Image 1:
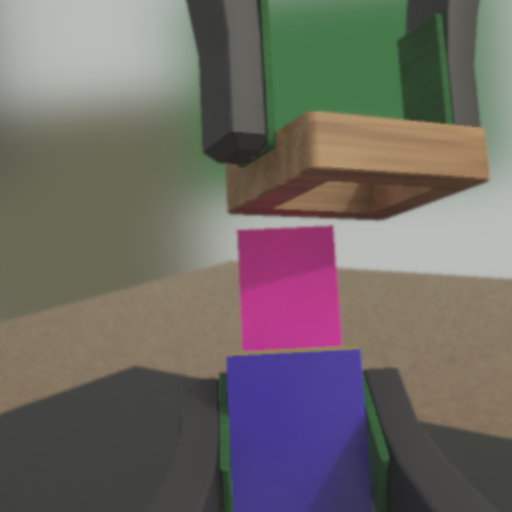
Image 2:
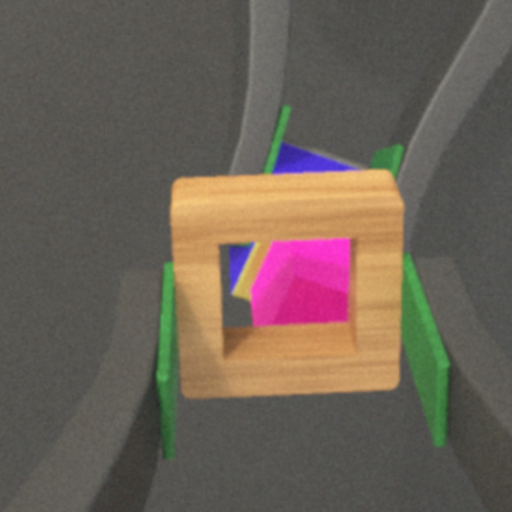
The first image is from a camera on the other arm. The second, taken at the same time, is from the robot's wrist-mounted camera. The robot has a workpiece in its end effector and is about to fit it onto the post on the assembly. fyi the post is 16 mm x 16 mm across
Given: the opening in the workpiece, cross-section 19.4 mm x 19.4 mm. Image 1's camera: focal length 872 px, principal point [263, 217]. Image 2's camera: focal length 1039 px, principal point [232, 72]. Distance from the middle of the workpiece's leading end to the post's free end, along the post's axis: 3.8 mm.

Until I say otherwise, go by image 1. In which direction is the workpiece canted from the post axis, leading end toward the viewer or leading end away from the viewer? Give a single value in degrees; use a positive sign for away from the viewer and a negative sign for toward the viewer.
0

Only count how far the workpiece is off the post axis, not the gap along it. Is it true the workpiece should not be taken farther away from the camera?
No

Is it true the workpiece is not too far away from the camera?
Yes

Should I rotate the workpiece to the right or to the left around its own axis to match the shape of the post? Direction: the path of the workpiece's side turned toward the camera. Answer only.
left

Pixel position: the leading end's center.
[352, 198]

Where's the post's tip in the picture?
[283, 236]

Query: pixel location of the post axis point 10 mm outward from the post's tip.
[280, 180]

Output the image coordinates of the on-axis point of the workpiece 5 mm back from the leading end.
[350, 168]

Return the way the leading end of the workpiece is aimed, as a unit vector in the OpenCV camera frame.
[0.05, 0.98, -0.20]

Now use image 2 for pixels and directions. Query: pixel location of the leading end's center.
[284, 269]

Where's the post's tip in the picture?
[321, 332]

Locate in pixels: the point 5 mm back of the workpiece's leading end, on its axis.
[287, 287]

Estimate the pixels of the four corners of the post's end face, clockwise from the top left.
[295, 275], [388, 307], [347, 386], [256, 357]

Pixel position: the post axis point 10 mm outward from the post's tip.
[329, 371]

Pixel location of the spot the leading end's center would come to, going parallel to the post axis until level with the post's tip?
[282, 256]

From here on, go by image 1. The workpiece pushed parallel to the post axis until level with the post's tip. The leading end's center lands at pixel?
[354, 221]
